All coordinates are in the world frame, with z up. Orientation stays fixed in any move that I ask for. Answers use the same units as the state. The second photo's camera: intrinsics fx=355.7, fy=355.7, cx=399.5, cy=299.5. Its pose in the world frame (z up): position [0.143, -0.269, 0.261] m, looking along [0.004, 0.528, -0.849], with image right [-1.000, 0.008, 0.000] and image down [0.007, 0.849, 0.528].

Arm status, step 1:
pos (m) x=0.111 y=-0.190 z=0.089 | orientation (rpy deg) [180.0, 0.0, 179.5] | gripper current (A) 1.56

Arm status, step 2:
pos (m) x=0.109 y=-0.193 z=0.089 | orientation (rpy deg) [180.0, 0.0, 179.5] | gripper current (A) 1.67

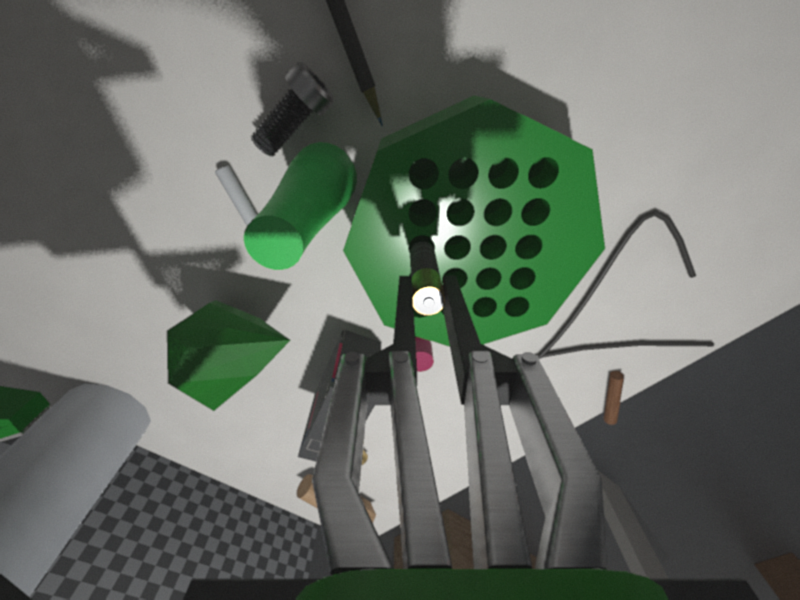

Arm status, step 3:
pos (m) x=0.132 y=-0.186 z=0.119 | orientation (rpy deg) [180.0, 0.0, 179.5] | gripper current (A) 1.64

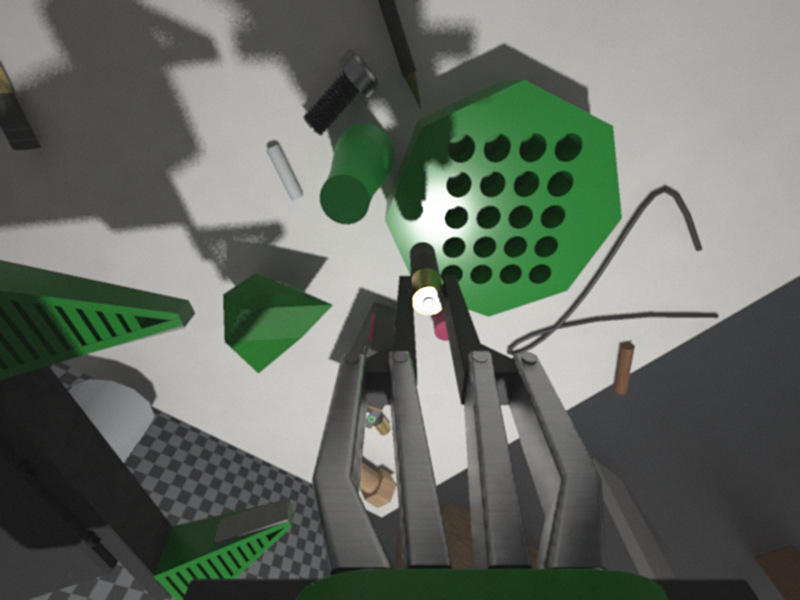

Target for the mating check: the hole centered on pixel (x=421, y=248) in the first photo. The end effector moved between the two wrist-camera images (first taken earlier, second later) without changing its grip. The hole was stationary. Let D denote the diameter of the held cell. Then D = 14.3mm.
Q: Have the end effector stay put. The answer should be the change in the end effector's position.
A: x=0.000 y=0.000 z=0.000
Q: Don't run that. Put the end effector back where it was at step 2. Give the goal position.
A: x=0.109 y=-0.193 z=0.089
